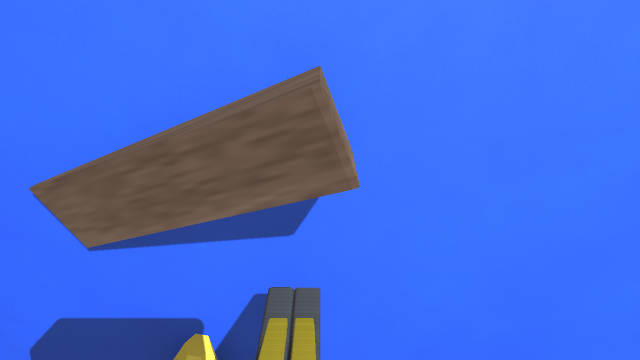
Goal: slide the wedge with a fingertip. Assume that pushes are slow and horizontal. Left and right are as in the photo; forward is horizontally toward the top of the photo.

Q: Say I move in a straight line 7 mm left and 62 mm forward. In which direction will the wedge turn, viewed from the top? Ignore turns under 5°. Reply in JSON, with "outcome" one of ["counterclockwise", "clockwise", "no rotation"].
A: {"outcome": "counterclockwise"}

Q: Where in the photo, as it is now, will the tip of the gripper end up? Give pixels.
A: (264, 152)

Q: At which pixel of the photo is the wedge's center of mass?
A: (217, 165)

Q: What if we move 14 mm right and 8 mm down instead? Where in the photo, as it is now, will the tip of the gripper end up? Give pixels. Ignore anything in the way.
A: (329, 282)
